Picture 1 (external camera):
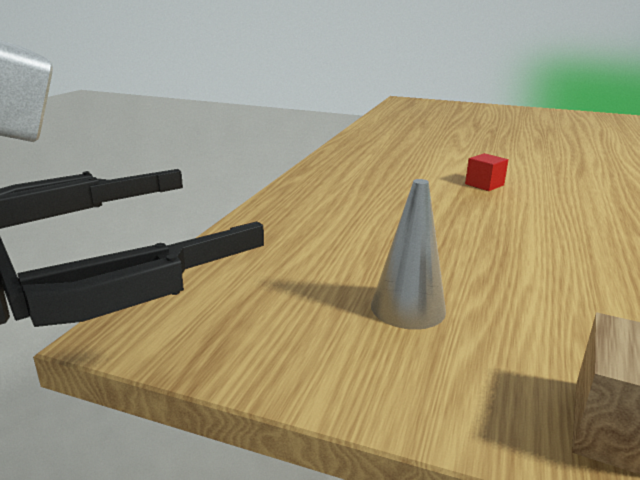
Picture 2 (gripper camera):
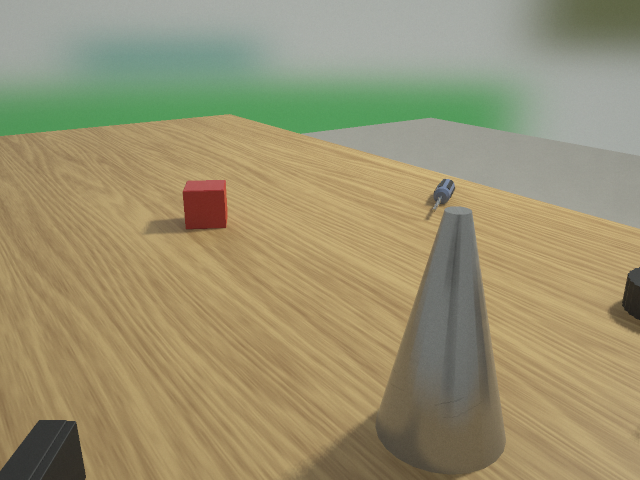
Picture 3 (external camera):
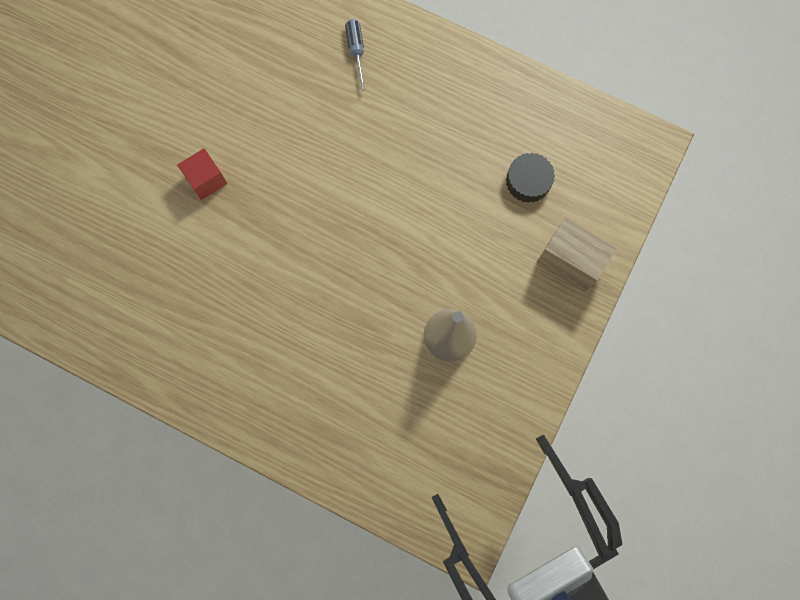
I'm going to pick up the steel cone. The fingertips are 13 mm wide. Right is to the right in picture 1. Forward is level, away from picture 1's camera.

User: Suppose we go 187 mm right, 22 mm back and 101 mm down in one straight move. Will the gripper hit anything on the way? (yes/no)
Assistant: yes
